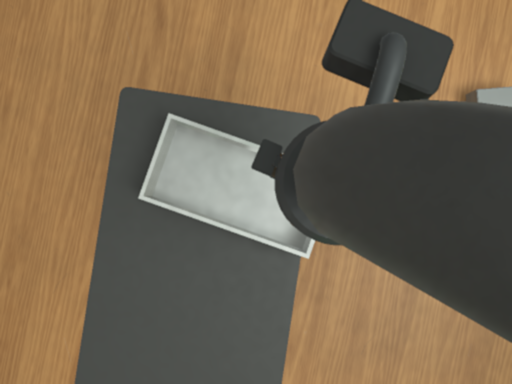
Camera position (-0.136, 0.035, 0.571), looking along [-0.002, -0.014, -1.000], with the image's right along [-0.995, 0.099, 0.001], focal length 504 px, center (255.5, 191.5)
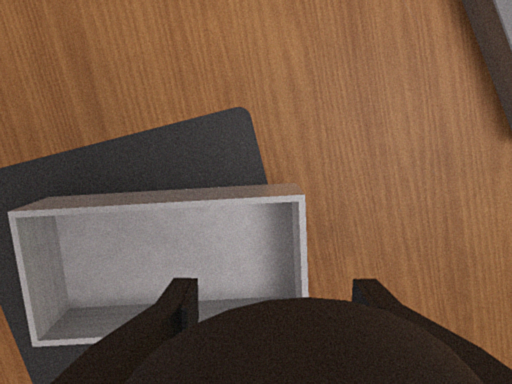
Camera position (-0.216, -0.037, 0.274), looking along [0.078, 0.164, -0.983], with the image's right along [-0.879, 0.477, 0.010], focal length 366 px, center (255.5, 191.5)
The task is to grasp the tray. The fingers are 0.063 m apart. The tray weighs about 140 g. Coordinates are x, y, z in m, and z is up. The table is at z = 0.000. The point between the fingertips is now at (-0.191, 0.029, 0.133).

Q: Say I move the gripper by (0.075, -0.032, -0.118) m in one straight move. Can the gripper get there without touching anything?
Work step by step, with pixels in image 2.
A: Path of the gripper's tip: (275, 298) to (154, 233)
Height above the table: 0.133 m to 0.015 m
Nothing is in the way.
Answer: Yes.
